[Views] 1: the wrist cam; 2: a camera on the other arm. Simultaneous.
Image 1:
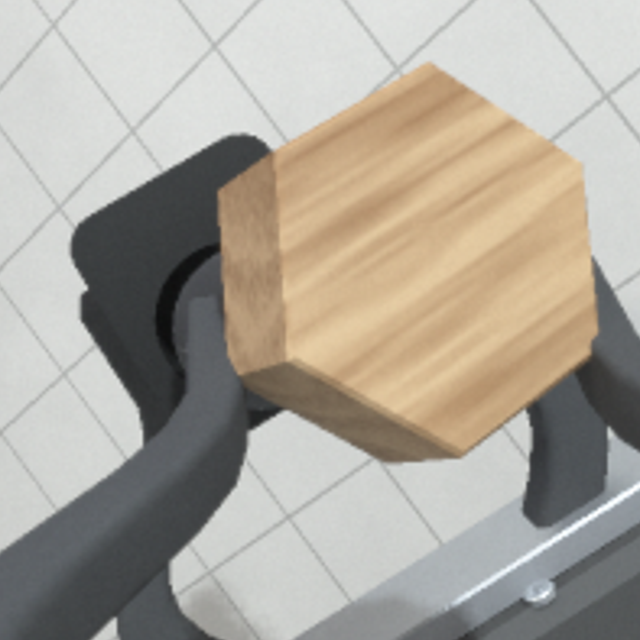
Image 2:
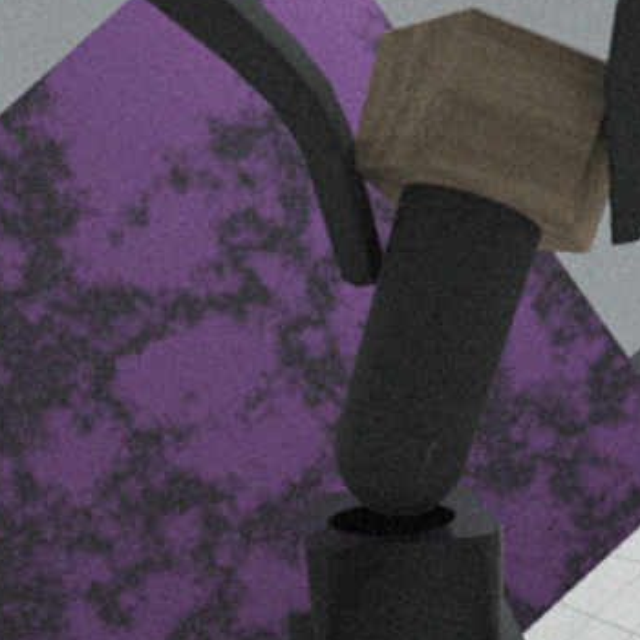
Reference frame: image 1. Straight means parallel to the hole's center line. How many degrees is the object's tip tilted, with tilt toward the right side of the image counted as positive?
-16°

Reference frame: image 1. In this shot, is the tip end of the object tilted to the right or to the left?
It's tilted to the left.

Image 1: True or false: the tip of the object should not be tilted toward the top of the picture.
False

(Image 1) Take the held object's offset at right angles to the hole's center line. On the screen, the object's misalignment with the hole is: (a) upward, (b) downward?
(b) downward

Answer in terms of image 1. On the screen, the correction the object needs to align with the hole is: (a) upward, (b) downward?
(a) upward
